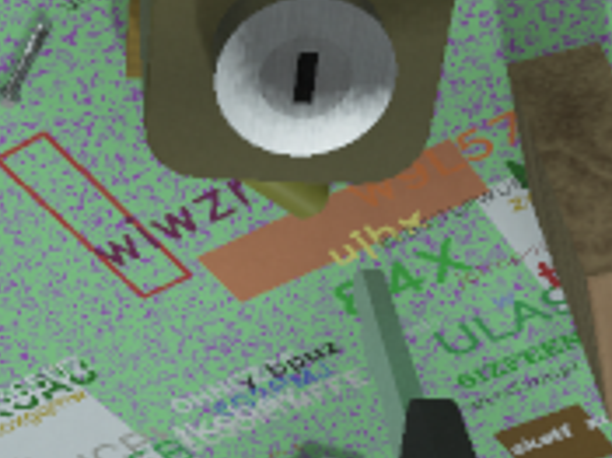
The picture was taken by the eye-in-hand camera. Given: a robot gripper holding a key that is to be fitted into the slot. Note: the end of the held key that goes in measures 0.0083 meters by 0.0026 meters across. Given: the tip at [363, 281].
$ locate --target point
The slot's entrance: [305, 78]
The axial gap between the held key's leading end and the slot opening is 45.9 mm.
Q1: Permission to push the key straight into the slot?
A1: No. Roll the key 2° clockwise, as seen from its rear end. Shift the key 4 mm to the near side. Then slide it straight in.

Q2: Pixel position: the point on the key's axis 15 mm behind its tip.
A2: [388, 363]

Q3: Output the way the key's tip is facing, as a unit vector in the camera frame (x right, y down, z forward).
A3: [0.04, -0.48, 0.88]

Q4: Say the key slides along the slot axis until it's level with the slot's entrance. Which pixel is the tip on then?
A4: [310, 101]
